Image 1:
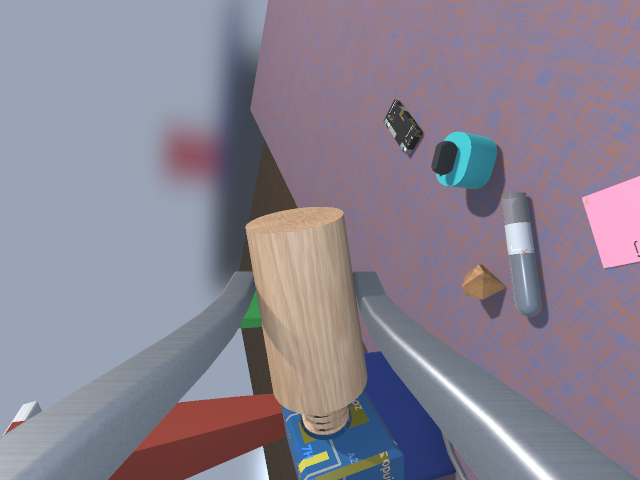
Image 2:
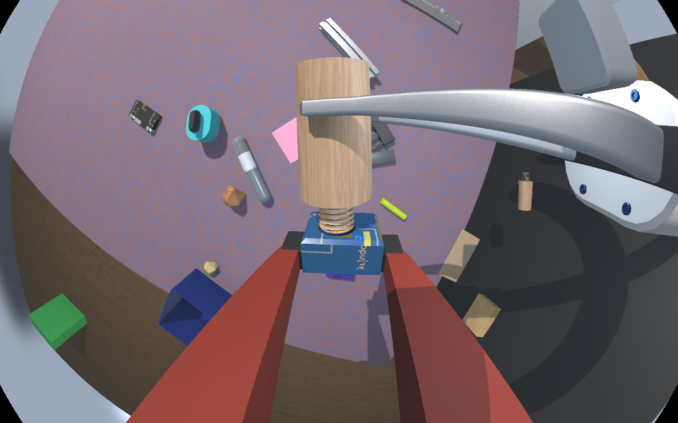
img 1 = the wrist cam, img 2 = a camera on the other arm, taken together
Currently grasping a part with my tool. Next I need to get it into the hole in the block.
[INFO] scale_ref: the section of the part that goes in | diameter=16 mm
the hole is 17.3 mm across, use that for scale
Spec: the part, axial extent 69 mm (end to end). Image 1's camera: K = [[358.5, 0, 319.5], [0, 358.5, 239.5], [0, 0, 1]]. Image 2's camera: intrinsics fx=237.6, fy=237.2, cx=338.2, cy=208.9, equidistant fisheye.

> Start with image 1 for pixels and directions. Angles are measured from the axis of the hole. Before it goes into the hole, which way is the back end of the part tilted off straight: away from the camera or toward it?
The back end is tilted 2° away from the camera.
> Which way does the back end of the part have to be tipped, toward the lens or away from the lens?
Toward the lens
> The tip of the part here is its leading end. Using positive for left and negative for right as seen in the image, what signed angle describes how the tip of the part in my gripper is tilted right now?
-2°
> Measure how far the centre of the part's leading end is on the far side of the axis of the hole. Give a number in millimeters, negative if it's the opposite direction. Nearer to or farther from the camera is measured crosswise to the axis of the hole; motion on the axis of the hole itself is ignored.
0
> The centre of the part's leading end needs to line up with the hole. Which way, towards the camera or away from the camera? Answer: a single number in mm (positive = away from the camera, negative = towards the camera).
0
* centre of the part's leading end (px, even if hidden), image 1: (326, 417)
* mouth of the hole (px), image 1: (326, 418)
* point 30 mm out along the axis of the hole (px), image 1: (317, 342)
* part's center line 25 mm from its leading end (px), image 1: (315, 353)
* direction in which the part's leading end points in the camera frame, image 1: [0.13, 0.95, 0.29]
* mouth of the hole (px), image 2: (336, 226)
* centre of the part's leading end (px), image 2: (336, 225)
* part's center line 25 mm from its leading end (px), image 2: (335, 172)
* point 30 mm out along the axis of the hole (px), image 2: (337, 161)
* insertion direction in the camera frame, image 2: [-0.02, 0.91, 0.41]
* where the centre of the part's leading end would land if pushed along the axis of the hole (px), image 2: (336, 226)
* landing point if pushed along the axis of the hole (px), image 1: (326, 418)
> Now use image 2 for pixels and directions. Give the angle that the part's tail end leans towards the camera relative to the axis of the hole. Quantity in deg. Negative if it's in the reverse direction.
1
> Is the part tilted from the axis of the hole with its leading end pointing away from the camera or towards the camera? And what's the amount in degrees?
1° away
